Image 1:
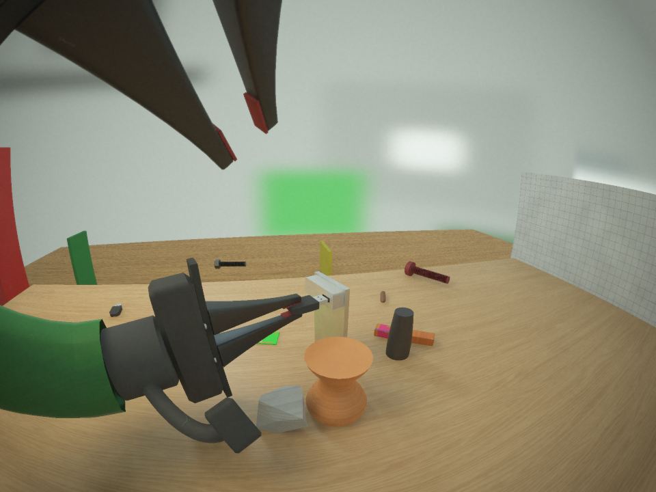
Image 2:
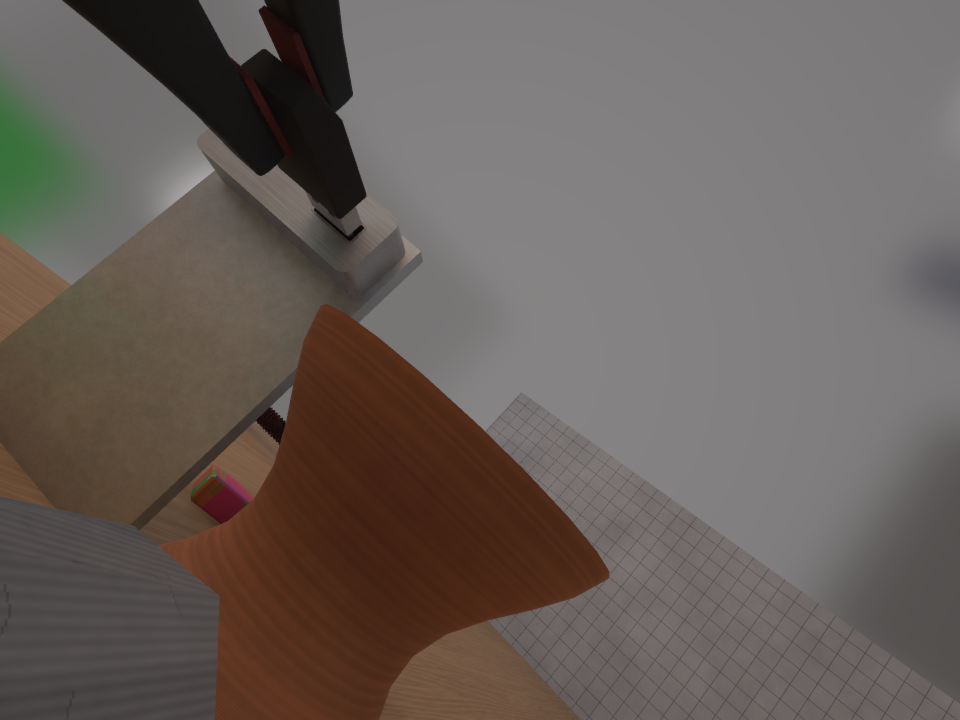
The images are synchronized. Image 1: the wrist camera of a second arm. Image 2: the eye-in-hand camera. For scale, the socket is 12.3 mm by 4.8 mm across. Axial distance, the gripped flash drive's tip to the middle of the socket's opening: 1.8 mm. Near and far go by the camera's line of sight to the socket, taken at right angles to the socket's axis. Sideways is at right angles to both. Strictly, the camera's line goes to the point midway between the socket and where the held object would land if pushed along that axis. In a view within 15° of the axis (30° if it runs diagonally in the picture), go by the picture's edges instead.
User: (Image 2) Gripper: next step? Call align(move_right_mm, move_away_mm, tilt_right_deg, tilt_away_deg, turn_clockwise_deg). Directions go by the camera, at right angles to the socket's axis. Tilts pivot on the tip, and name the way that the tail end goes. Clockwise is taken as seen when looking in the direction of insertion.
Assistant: align(0.0, 0.0, 0, 0, 0)

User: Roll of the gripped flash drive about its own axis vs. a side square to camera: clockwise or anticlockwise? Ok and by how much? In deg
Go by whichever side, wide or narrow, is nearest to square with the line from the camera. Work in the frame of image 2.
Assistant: 23 degrees anticlockwise
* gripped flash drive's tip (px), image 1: (324, 298)
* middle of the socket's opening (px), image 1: (326, 298)
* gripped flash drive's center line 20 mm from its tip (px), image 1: (307, 303)
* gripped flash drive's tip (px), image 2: (337, 214)
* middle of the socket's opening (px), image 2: (338, 218)
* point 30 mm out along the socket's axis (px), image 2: (298, 127)
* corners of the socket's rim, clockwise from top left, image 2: (313, 209), (328, 196), (365, 228), (349, 241)
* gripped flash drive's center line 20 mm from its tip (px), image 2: (311, 157)
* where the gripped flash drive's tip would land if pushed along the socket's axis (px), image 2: (338, 218)
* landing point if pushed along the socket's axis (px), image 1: (326, 298)

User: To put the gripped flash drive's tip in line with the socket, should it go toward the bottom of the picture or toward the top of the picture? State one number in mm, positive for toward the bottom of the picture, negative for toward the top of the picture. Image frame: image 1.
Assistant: 0.0

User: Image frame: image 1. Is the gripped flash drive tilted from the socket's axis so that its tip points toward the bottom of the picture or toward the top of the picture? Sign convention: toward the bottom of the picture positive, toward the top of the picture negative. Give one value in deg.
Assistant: 0
